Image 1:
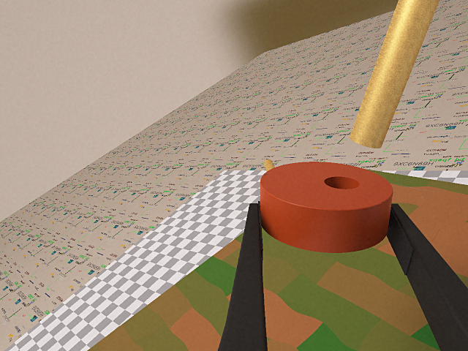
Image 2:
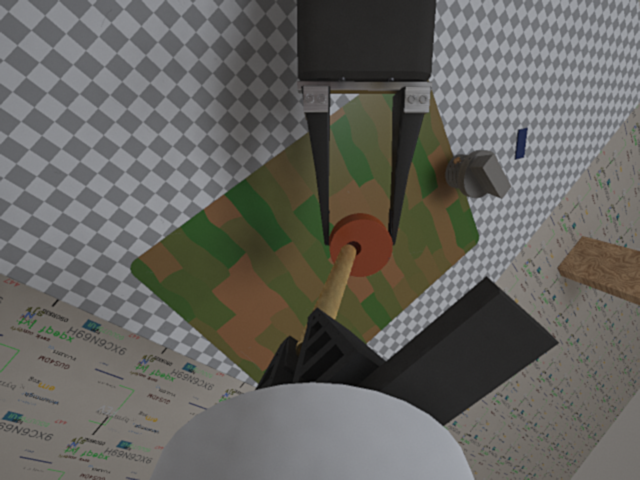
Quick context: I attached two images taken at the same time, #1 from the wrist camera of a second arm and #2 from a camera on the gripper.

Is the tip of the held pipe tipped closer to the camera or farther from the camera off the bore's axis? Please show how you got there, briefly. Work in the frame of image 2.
Tip at (348, 252)
50 mm back along its center line: (336, 281)
If it were straight, that would be at (356, 288)
The difference has a component of 9.4 px closer to the camera
At about 1.52 px/mm, that's 9.4 / 1.52 = 6.2 mm
Its tail end leans asin(6.2 / 50) = 7° that way, so its tip points farther from the camera
Answer: Farther
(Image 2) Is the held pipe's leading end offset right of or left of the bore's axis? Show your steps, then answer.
Tip at (348, 252), bore at (353, 248)
Gap along the axis ≈ 17.3 mm
Pushed straight in, it lands at (346, 242)
Its miss has a component of 5.3 px left
Scale that way ≈ 1.31 px/mm
Offset = 5.3 / 1.31 = 4.0 mm
Answer: Left
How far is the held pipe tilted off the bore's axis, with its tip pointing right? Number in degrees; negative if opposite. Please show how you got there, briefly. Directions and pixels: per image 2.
Tip at (348, 252)
50 mm back along its center line: (336, 281)
If it were straight, that would be at (356, 288)
The difference has a component of 17.3 px left
At about 1.75 px/mm, that's 17.3 / 1.75 = 9.9 mm
Its tail end leans asin(9.9 / 50) = 11° that way, so its tip points right
Answer: 11
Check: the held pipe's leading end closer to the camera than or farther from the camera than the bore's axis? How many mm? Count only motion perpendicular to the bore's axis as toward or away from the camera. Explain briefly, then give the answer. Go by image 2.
Image 2: tip at (348, 252), bore at (353, 248)
Image 1: tip at (365, 141), bore at (341, 182)
Let g be the gap along the axis, d the offset away from image 2's camera, and s the offset to the right in image 2
s ≈ -4.1 mm
In image 2 it looks 1.4 mm out along the axis: 0.42 g + 0.91 d + 0.02 s = 1.4
In image 1 it looks 14.9 mm out along the axis: 0.93 g + 0.31 d - 0.17 s = 14.9
Solving: g = 17.4 mm, d = -6.4 mm
Answer: 6.4 mm closer
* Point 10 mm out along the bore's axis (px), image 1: (344, 157)
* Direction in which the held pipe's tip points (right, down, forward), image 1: [-0.22, 0.89, 0.41]
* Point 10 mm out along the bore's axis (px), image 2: (354, 254)
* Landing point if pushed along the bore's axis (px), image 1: (360, 187)
